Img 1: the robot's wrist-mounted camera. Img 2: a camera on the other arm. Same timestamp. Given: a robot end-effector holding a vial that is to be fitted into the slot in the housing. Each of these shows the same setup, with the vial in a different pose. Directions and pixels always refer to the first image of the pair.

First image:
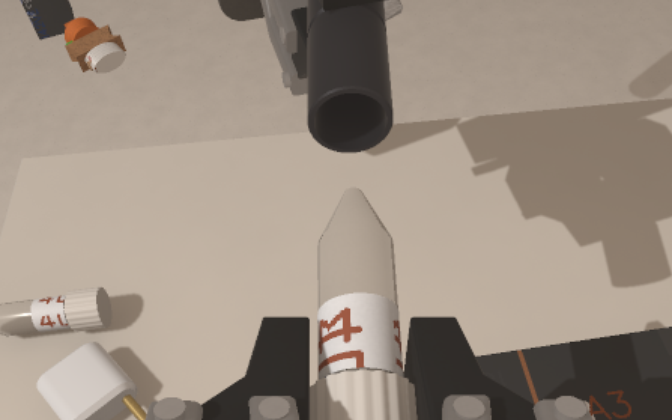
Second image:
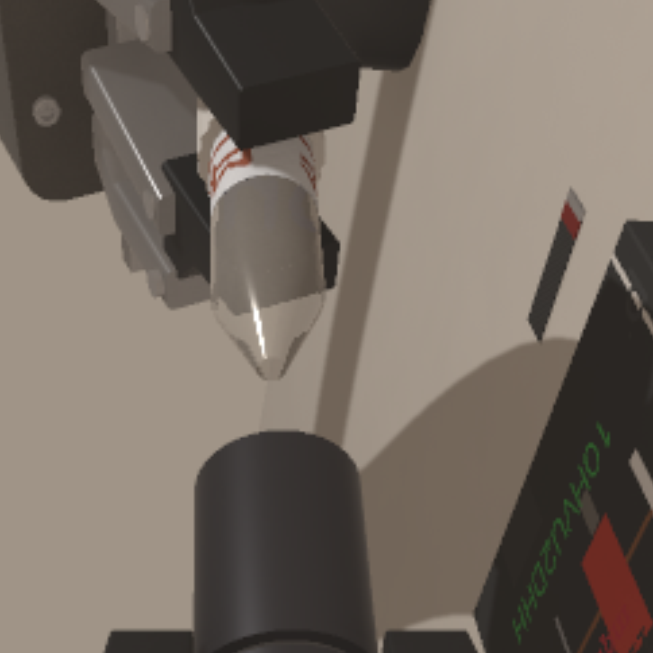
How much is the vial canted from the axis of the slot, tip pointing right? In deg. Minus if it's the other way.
0

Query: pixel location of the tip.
[353, 193]

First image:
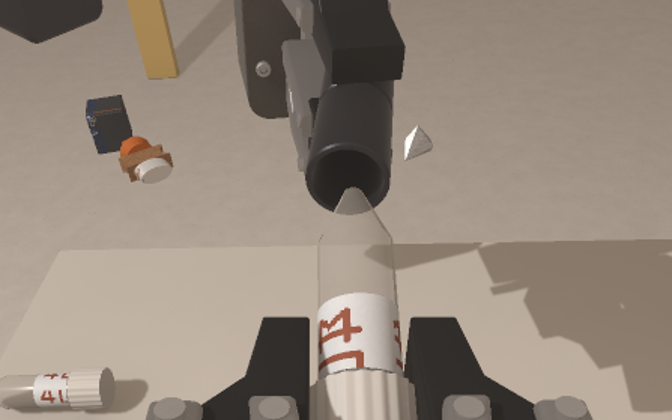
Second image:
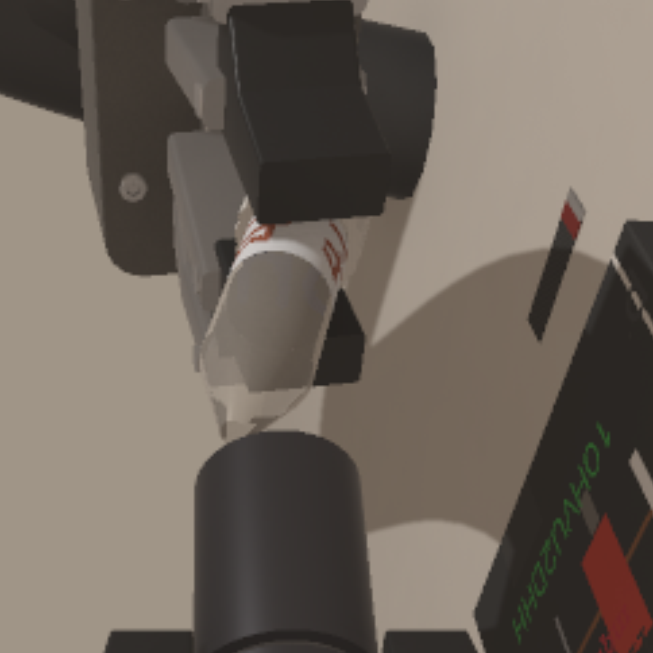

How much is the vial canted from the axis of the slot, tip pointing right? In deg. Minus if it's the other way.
-6

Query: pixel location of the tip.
[353, 193]
